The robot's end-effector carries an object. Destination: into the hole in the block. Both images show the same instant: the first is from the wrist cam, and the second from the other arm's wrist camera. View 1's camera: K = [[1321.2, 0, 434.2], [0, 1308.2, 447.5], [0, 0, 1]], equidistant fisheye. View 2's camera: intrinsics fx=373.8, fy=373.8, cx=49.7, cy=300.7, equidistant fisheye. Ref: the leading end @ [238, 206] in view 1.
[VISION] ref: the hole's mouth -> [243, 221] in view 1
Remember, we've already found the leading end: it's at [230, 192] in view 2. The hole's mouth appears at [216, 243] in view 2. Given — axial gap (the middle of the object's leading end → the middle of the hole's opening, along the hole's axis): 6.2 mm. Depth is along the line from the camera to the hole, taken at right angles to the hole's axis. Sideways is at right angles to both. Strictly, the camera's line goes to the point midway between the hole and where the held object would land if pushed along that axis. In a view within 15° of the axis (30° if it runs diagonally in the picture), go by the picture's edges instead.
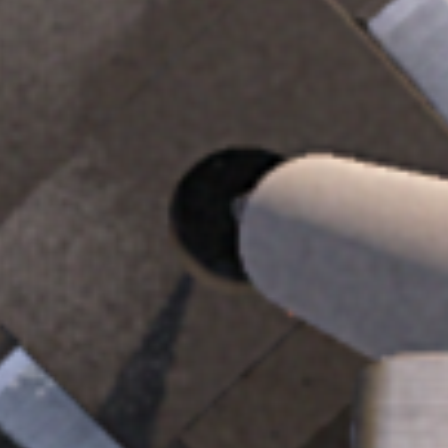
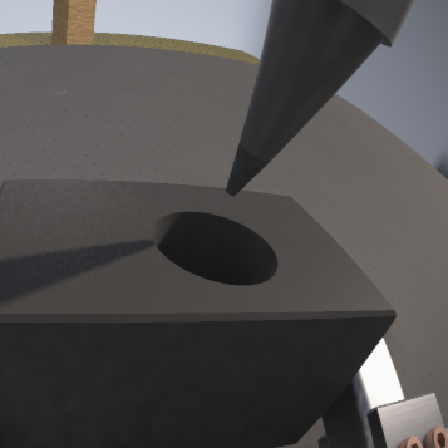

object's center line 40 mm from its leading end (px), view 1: [377, 257]
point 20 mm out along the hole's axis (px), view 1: [241, 242]
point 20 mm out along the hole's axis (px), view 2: [251, 83]
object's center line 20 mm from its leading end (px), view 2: [309, 49]
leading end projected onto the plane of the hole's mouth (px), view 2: [219, 235]
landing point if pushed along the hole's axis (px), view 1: [238, 201]
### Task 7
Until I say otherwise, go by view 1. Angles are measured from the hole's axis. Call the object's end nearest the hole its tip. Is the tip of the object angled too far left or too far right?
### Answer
Too far left
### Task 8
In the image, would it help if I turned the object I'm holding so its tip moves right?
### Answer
Yes
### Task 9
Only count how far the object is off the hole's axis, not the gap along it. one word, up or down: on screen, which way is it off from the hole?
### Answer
up
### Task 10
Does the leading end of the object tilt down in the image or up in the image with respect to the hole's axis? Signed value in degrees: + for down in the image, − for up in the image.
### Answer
-1.2
